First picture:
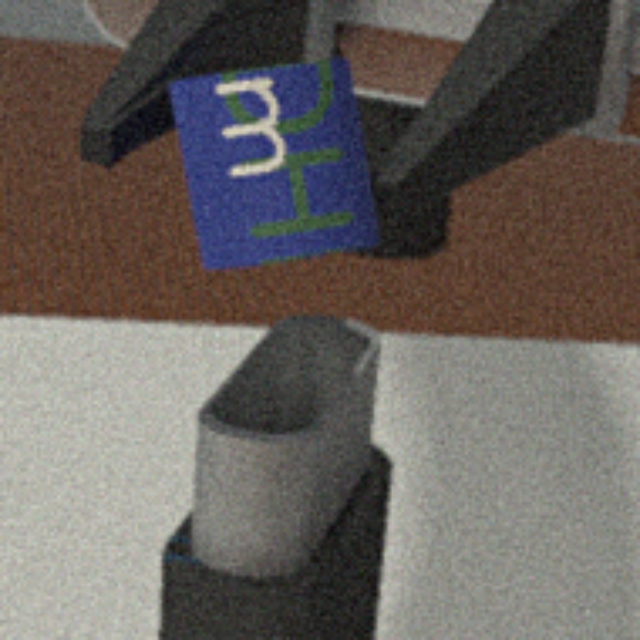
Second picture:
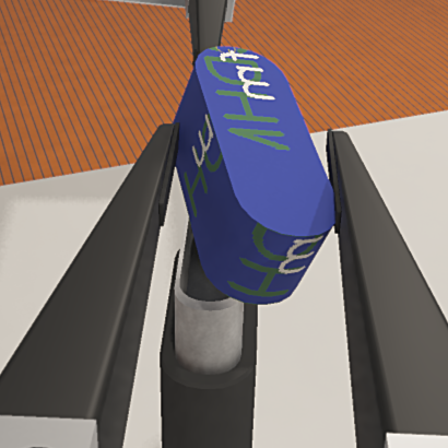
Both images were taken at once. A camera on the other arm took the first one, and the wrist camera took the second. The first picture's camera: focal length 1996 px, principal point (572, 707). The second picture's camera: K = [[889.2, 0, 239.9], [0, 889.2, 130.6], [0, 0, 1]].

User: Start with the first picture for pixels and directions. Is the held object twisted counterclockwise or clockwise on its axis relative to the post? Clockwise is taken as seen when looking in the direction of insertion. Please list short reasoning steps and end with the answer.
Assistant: Across its leading end, its midline runs from (203, 261) to (367, 236)
Matched to the post, that would run from (207, 259) to (365, 238)
So it's rolled about 19° counterclockwise
So: counterclockwise
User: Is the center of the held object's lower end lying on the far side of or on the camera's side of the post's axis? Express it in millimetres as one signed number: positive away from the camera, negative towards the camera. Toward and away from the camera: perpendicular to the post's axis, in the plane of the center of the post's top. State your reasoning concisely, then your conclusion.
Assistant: The first picture: leading end at (286, 249), post at (295, 373)
The second picture: leading end at (230, 202), post at (213, 241)
Let g be the gap along the axis, d the offset away from the first picture's camera, and s the offset to the right in the first picture
s ≈ -2.1 mm
In the first picture it looks 14.1 mm out along the axis: 0.93 g + 0.36 d = 14.1
In the second picture it looks 7.6 mm out along the axis: 0.8 g - 0.59 d - 0.12 s = 7.6
Solving: g = 13.1 mm, d = 5.3 mm
So: 5.3
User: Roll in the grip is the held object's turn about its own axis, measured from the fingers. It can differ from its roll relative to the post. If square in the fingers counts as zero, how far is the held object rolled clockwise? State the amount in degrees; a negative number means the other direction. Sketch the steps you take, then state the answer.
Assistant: Across its leading end, its midline runs from (203, 261) to (367, 236)
Square in the fingers, that would run from (206, 259) to (366, 238)
So it's rolled about 17° counterclockwise
So: -17
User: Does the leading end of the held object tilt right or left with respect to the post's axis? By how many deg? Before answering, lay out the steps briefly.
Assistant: Leading end at (286, 249)
10 mm back along its center line: (270, 160)
If it were straight, that would be at (292, 162)
The difference has a component of 22.0 px left
At about 8.95 px/mm, that's 22.0 / 8.95 = 2.5 mm
Its back end leans asin(2.5 / 10) = 14° that way, so its leading end points right
So: right, 14°
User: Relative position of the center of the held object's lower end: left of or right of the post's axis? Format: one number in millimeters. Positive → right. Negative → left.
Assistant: -2.1
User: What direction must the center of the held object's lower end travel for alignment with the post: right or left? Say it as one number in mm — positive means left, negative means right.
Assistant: -2.1
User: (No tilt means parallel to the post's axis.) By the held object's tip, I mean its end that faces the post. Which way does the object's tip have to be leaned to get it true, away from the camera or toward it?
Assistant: Away
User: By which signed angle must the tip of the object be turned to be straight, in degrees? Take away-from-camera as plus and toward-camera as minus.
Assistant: +15°
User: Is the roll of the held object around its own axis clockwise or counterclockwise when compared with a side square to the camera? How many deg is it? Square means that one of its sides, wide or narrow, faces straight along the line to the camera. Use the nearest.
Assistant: counterclockwise, 2°
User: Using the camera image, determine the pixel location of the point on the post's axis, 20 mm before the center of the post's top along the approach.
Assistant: (307, 205)
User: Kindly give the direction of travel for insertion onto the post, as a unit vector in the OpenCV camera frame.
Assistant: [-0.14, 0.86, 0.50]
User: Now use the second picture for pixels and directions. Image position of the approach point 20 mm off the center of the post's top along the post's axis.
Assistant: (215, 158)
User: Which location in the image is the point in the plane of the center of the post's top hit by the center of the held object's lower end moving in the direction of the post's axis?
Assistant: (228, 256)
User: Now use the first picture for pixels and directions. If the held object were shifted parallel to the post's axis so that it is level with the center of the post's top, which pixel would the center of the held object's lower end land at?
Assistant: (278, 355)
